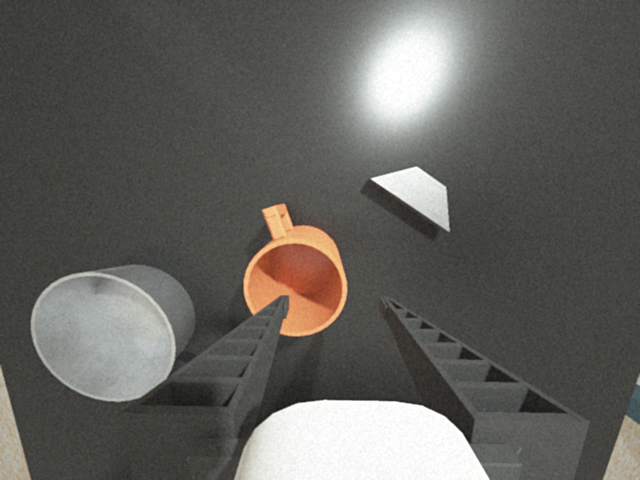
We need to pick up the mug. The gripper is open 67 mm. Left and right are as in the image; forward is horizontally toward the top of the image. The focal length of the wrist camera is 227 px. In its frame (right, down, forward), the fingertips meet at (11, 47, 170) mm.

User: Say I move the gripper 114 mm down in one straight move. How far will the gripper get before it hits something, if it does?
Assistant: About 99 mm
